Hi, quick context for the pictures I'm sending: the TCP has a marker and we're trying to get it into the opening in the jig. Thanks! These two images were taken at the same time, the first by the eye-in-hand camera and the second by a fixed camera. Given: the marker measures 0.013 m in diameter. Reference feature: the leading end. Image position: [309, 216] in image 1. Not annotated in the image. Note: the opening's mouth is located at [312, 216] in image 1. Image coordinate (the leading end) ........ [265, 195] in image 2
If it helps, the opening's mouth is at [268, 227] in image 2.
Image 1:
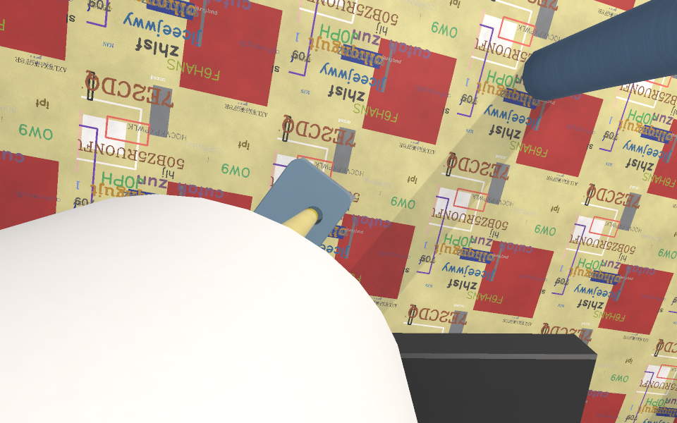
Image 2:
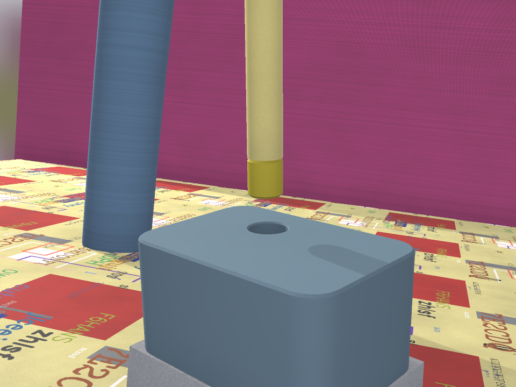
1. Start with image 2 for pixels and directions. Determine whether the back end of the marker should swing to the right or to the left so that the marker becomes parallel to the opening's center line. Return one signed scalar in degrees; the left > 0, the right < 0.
0

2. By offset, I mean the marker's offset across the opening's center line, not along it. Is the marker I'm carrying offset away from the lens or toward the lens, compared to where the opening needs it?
It's offset toward the lens.
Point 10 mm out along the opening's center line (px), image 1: [311, 217]
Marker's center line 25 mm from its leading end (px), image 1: [305, 220]
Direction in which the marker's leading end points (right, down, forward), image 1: [0.01, -0.08, 1.00]
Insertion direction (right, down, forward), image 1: [0.01, -0.08, 1.00]
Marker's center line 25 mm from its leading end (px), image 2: [264, 127]
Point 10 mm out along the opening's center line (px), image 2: [267, 201]
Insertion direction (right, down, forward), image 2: [0.01, 0.97, 0.25]
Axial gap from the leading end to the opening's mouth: 13 mm
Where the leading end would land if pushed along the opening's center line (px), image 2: [265, 228]
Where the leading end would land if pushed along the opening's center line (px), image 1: [311, 215]
